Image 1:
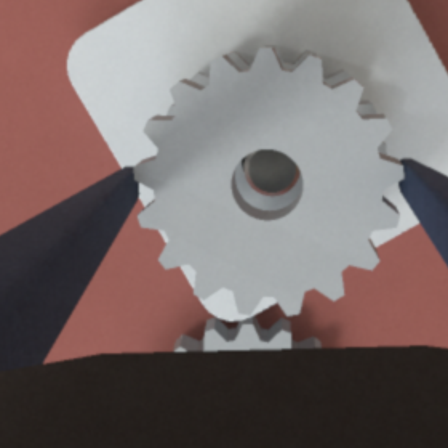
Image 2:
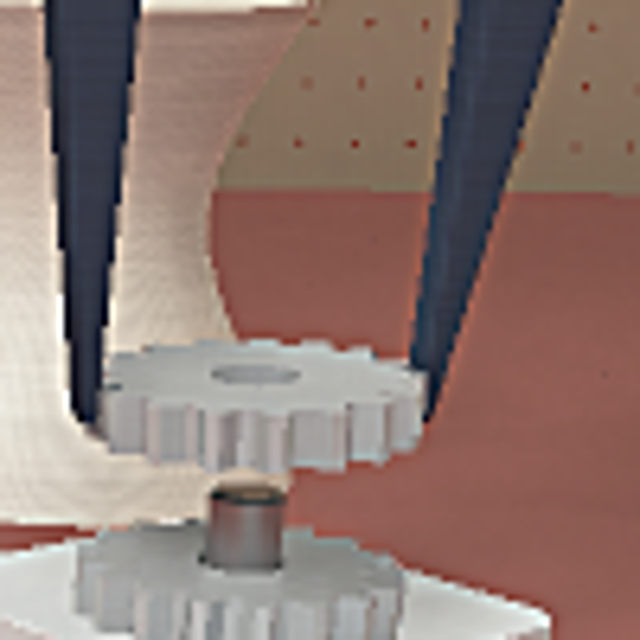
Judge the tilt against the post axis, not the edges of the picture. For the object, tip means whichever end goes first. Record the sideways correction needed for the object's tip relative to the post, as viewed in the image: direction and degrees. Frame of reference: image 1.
Left, 3°
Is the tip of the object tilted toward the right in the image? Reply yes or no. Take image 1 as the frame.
yes
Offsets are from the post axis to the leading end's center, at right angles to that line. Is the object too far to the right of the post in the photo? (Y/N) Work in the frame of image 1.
N
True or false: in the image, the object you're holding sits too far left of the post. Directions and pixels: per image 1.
True
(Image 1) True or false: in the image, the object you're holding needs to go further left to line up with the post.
False
